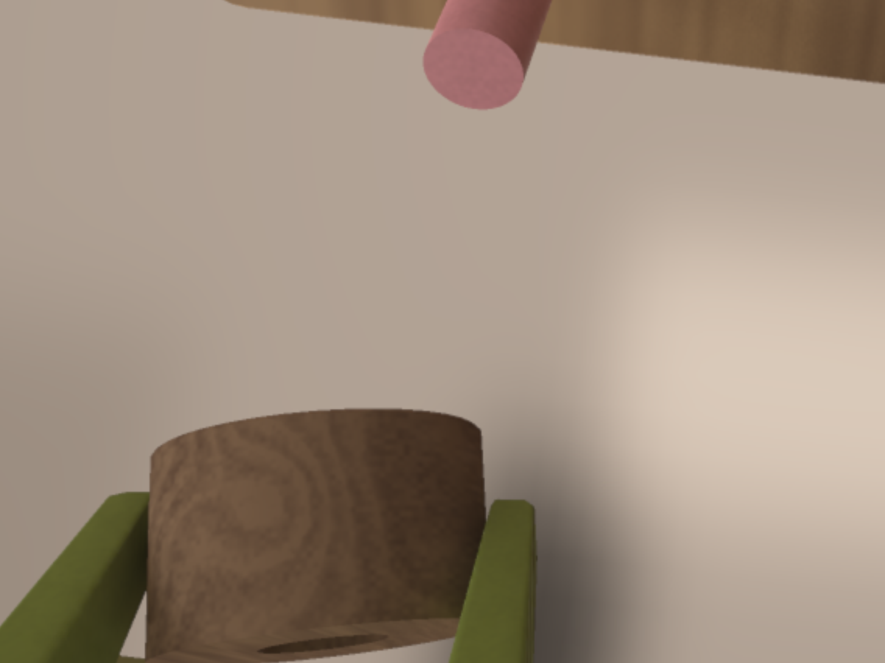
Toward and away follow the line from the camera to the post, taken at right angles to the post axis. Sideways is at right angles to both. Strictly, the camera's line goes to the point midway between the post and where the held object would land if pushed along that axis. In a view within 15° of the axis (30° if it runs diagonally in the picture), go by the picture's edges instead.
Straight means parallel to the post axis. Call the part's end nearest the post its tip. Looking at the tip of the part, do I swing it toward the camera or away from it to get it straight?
Away

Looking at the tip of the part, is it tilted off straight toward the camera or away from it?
Toward

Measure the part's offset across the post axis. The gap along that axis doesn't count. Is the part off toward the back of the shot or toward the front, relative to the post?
Toward the back

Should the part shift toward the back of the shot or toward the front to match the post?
Toward the front

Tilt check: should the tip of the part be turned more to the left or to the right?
right

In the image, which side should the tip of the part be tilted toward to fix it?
Right

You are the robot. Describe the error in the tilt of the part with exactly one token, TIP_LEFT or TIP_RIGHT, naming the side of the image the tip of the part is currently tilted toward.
TIP_LEFT
